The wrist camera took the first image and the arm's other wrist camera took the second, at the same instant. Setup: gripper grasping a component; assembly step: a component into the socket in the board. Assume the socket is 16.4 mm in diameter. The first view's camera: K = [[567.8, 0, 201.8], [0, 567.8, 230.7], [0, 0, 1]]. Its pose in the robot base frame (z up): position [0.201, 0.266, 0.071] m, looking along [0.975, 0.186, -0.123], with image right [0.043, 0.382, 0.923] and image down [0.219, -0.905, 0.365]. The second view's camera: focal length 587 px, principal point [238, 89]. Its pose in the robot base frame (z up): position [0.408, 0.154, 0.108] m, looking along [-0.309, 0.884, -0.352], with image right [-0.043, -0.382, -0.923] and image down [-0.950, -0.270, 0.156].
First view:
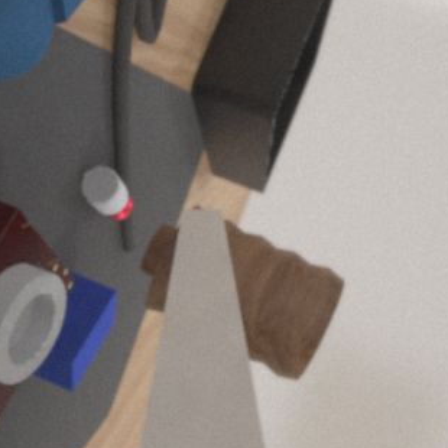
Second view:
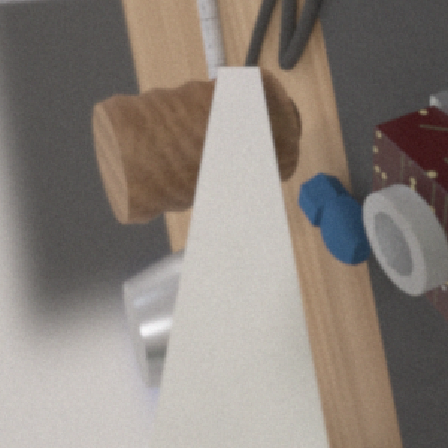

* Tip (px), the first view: [153, 247]
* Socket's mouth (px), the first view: [33, 329]
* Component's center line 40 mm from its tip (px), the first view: [288, 314]
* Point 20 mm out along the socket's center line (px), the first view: [113, 361]
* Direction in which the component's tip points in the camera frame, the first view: [-0.89, -0.43, 0.15]
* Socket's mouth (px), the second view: [391, 244]
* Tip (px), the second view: [287, 119]
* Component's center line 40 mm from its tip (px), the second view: [145, 154]
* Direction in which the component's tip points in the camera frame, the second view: [0.89, -0.19, 0.41]
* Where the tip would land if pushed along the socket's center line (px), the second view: [318, 109]
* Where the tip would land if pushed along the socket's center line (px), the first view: [122, 236]
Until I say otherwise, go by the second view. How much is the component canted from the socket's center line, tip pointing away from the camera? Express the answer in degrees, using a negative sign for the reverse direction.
+10
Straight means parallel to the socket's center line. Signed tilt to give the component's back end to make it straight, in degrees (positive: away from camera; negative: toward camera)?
+10°
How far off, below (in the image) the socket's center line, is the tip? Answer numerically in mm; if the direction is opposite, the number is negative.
-38
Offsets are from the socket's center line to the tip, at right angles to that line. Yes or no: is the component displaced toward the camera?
No
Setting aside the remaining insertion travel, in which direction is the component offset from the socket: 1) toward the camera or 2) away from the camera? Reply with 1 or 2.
2
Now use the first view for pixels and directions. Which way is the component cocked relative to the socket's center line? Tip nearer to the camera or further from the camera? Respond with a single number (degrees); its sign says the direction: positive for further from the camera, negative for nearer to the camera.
-8
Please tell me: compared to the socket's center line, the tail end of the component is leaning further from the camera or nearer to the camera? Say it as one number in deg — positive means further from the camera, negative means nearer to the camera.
+8
